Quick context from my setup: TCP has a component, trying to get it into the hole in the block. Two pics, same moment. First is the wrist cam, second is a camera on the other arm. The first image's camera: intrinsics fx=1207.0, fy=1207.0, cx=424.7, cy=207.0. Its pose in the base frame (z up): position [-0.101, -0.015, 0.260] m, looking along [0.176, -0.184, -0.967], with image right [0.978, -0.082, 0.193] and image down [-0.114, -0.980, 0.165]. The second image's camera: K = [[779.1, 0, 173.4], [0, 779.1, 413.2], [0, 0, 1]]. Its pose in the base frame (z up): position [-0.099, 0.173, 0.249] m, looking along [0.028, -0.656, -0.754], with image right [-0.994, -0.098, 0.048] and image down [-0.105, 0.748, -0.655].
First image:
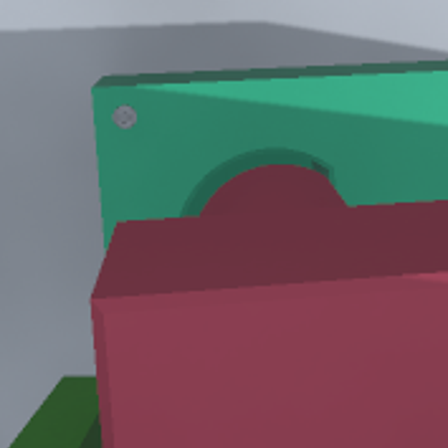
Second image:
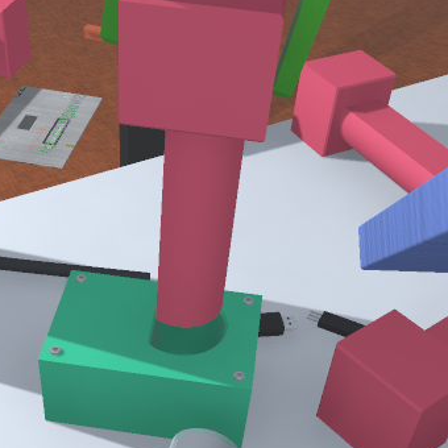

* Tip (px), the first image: x=280, y=250
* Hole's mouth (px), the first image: x=274, y=245
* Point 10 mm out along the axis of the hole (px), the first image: x=278, y=256
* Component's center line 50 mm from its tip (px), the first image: x=305, y=323
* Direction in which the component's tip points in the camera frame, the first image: [-0.19, -0.17, 0.97]
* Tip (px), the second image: x=183, y=300
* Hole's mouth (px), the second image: x=182, y=322
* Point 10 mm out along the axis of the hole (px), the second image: x=183, y=304
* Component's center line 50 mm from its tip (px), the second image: x=192, y=188
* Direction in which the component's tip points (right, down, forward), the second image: [-0.06, 0.65, 0.75]
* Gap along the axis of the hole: 13.6 mm
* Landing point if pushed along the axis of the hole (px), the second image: x=181, y=326
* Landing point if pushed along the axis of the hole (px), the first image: x=274, y=235

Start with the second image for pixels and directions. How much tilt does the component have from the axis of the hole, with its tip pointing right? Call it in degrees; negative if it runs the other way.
0

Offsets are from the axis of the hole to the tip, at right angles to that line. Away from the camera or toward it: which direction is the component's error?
Toward the camera.
